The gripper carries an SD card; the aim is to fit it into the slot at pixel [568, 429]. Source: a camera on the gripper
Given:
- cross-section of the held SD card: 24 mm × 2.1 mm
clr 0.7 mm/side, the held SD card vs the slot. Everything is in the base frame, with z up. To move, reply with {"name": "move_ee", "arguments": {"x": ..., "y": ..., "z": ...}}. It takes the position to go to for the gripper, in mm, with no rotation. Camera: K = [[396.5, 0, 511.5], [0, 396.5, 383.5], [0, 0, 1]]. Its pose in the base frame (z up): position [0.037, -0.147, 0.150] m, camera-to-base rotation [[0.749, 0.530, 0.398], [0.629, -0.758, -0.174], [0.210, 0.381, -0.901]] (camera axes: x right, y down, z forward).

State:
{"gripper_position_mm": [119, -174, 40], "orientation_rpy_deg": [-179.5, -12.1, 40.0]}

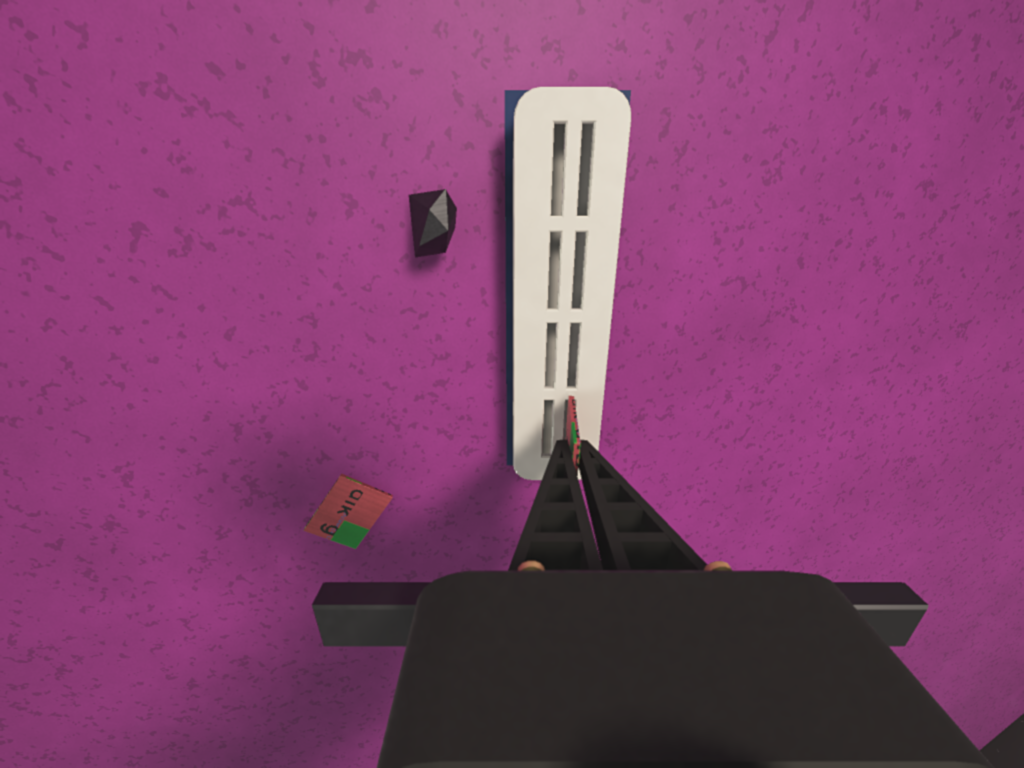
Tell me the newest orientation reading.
[-179.5, -12.1, 40.0]
